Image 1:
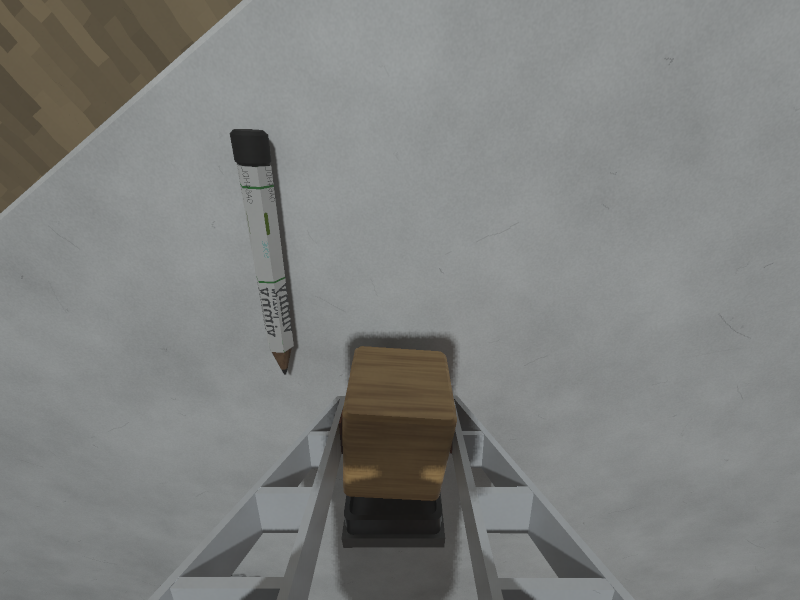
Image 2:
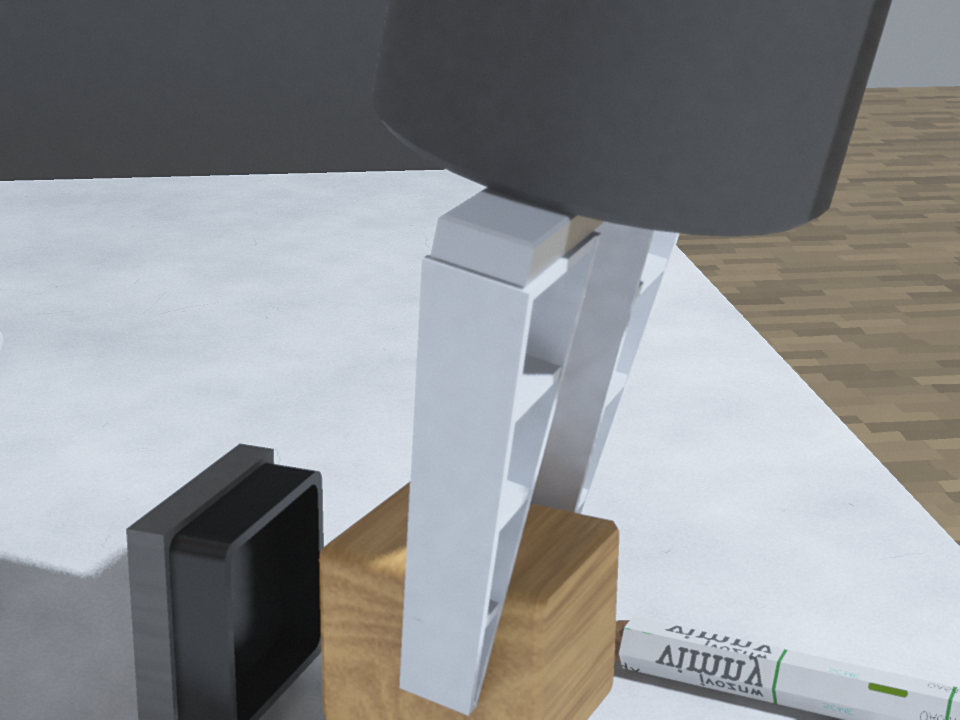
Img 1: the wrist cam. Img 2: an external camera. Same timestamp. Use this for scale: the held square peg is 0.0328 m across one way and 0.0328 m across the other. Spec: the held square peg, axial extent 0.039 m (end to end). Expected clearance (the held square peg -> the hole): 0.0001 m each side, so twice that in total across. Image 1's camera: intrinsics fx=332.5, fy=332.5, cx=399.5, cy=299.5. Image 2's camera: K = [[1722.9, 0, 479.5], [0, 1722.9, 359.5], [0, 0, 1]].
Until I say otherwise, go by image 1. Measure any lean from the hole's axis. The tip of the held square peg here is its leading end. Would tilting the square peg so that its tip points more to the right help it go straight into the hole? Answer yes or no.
yes
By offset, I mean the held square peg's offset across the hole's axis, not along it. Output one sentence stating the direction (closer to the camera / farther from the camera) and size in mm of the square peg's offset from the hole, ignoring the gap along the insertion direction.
The square peg is 4.3 mm closer to the camera.
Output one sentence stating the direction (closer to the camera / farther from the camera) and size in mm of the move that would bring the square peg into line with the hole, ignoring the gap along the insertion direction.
Move it 4.3 mm farther from the camera.
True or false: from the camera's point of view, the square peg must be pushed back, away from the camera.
True
